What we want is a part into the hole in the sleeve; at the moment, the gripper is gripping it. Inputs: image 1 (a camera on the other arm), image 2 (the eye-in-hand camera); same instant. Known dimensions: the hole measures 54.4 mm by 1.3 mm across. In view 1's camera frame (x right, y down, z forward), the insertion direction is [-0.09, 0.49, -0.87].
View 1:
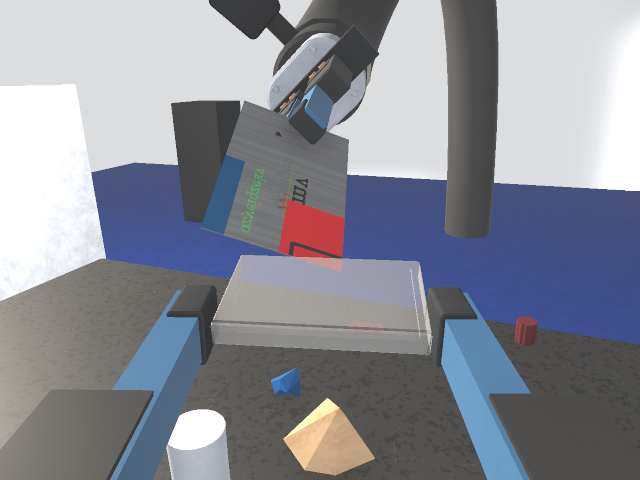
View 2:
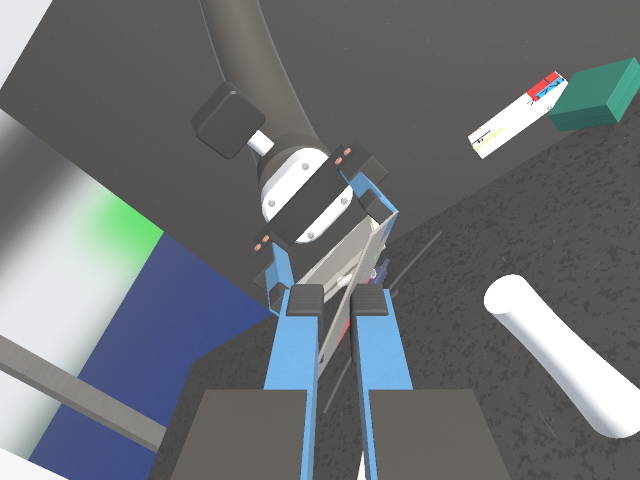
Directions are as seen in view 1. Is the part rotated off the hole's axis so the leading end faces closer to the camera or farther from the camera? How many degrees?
16.3° farther
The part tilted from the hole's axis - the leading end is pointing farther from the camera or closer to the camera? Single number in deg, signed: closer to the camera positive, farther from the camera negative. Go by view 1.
-16.3
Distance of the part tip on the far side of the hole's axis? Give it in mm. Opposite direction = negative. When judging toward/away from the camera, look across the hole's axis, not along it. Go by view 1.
+7
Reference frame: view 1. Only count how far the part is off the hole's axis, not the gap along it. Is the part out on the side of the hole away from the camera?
Yes
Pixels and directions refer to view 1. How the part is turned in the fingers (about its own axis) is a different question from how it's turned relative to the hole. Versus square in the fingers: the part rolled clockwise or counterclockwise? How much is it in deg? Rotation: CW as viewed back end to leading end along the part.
23.0° clockwise
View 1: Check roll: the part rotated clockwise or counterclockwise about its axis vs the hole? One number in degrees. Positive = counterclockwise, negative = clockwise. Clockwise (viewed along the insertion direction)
+23.3
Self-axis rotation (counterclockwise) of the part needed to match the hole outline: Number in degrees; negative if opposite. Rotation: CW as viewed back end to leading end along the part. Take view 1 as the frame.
-23.3
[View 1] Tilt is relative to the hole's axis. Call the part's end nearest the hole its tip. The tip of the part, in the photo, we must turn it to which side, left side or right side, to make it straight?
left
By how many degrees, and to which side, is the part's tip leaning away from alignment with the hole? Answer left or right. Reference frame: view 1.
4.2 degrees, right
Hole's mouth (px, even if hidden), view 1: (329, 265)
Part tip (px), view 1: (273, 250)
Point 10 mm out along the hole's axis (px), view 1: (331, 250)
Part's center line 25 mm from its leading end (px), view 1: (281, 204)
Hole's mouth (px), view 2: (333, 286)
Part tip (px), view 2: (372, 269)
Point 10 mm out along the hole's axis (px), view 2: (333, 295)
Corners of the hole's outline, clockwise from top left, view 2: (293, 321), (373, 247), (375, 249), (295, 322)
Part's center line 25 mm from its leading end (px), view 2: (364, 281)
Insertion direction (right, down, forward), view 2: [0.03, -0.34, 0.94]
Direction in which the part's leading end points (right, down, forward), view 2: [0.23, -0.13, 0.97]
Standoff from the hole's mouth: 12 mm
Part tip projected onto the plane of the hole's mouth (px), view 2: (370, 258)
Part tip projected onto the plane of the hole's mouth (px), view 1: (267, 268)
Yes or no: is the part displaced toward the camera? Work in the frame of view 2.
Yes
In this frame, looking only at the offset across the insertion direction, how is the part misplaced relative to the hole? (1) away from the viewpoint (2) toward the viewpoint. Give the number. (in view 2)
2
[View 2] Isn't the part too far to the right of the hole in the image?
Yes
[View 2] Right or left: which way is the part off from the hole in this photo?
It's off to the right.
